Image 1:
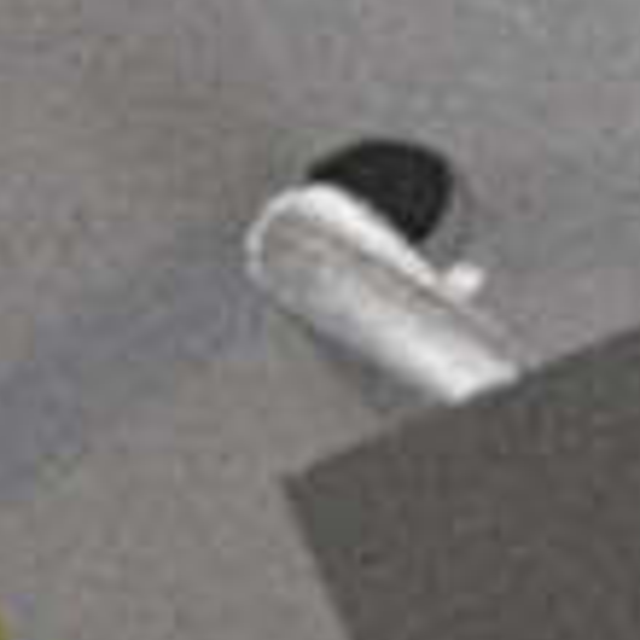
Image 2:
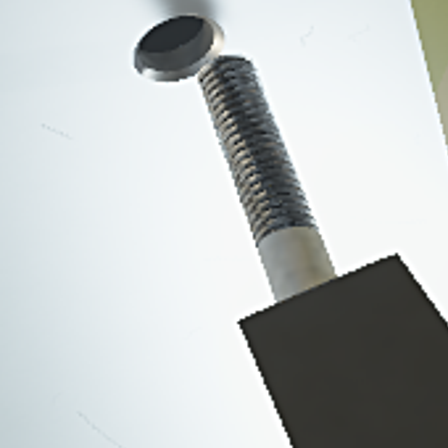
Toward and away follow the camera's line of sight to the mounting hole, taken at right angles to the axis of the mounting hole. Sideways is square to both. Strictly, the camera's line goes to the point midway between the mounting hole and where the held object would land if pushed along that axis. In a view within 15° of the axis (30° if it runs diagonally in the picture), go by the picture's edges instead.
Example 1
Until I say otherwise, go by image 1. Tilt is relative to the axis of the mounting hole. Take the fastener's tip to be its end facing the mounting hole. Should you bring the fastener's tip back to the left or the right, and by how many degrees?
The right, 6.8°
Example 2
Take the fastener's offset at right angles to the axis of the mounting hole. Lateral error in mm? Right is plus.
-2 mm
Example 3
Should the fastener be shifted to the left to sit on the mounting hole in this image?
No
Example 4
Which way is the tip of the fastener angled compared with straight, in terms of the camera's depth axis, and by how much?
Away from the camera, 5.5°
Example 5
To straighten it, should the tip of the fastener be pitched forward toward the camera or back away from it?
The tip should be pitched forward toward the camera.
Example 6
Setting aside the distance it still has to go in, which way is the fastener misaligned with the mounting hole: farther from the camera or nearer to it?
Nearer
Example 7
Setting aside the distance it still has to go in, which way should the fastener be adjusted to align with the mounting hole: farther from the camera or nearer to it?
Farther
